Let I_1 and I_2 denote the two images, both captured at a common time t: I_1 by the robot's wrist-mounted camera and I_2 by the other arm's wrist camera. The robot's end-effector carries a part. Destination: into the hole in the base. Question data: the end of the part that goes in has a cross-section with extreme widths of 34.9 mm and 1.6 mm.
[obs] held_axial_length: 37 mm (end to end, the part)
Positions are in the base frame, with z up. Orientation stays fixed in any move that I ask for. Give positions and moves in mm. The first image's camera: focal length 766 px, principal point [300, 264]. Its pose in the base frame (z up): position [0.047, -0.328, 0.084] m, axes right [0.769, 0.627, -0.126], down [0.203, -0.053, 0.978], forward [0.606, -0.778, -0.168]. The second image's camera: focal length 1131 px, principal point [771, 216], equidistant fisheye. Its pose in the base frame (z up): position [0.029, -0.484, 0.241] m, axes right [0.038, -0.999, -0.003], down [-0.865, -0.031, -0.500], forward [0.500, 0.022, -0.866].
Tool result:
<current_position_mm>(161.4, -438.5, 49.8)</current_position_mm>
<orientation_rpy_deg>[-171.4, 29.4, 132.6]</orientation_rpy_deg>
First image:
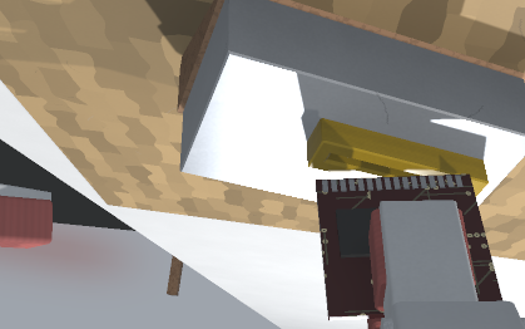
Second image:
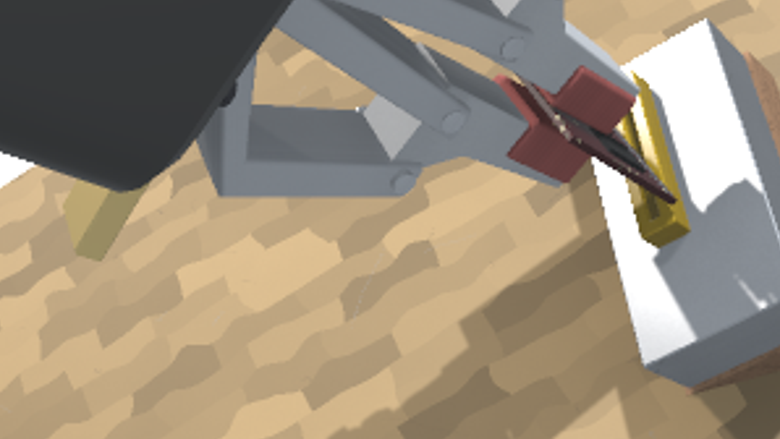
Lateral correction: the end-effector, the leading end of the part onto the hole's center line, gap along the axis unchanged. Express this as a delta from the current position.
(2.0, 0.8, 0.0)
